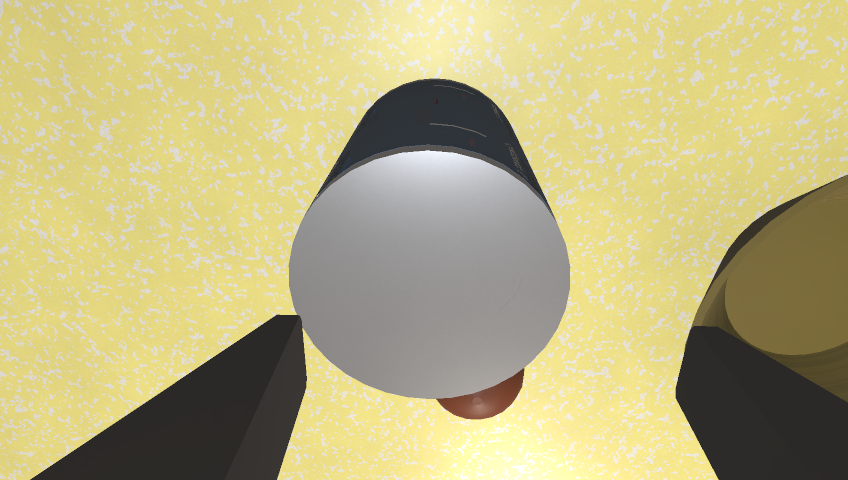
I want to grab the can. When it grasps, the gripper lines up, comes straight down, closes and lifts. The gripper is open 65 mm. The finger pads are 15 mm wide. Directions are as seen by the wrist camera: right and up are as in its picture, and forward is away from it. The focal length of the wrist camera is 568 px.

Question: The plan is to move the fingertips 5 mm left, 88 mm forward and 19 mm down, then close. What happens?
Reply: It slips out as the fingers close.

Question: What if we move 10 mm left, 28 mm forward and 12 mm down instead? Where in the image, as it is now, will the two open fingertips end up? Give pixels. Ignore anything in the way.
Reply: (287, 380) and (582, 389)

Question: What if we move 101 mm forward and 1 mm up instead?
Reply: (364, 291) and (550, 296)

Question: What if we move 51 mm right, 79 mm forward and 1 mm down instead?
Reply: (520, 303) and (731, 309)

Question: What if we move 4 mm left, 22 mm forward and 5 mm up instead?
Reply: (308, 306) and (617, 315)
